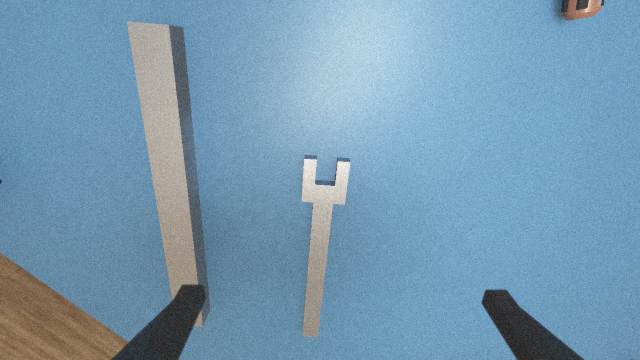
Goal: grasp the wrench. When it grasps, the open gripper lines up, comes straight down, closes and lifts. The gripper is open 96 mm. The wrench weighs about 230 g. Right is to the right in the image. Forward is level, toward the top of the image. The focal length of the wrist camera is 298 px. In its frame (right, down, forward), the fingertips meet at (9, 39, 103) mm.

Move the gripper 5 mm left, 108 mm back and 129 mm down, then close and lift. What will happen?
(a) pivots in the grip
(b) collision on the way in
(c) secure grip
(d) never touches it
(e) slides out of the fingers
c
